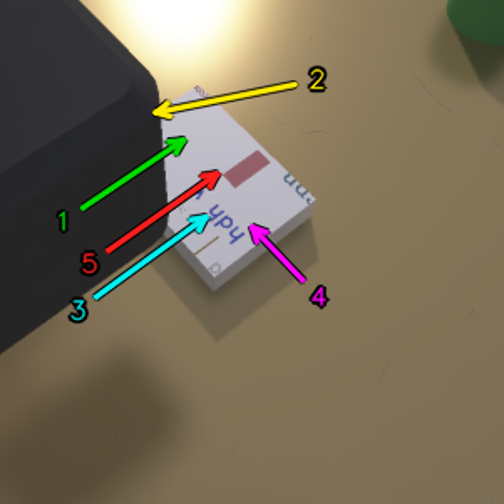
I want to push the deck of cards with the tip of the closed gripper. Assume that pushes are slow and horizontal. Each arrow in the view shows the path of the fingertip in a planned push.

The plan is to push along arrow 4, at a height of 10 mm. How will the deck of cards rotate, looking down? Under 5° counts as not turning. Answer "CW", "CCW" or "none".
none
